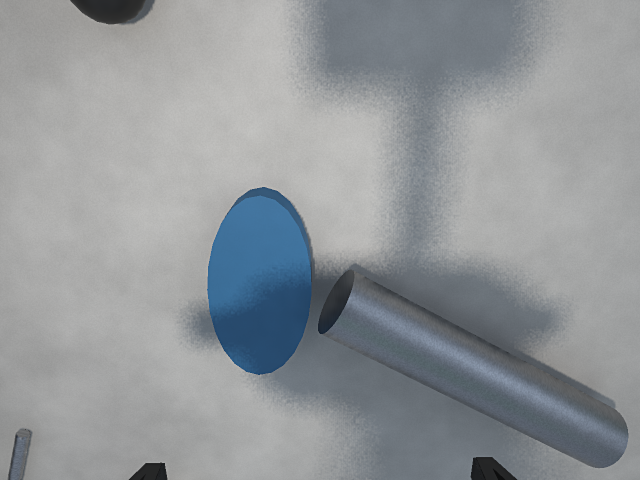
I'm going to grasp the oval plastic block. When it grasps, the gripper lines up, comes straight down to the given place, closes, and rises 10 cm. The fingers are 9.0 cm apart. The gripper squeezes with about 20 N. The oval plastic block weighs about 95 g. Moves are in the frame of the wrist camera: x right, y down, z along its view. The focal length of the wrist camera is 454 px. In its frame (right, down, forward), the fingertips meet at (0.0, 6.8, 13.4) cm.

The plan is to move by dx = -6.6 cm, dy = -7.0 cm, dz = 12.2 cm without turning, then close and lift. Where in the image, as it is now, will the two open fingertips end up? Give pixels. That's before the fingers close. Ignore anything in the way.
(121, 236) and (281, 234)

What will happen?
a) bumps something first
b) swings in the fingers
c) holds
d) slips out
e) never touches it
a
